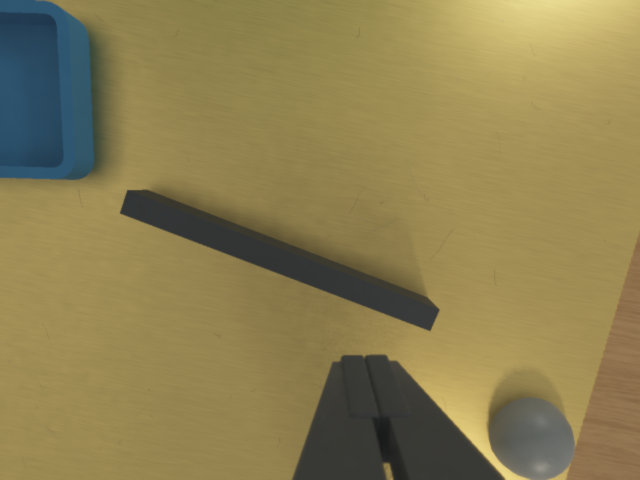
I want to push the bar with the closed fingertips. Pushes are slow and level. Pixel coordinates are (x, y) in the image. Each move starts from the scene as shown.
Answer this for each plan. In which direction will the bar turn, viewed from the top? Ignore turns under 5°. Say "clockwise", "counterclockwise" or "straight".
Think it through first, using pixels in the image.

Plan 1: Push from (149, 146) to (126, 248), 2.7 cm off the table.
Center of mass: (284, 258)
Looking along the push, its line passes 10.3 cm right of the center of mass.
Pushing on the right turns it counterclockwise.
Answer: counterclockwise

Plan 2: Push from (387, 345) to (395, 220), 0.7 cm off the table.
Center of mass: (284, 258)
Looking along the push, its line passes 7.8 cm right of the center of mass.
Pushing on the right turns it counterclockwise.
Answer: counterclockwise

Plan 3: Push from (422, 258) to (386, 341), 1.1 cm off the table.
Center of mass: (284, 258)
Looking along the push, its line passes 9.1 cm left of the center of mass.
Pushing on the left turns it clockwise.
Answer: clockwise
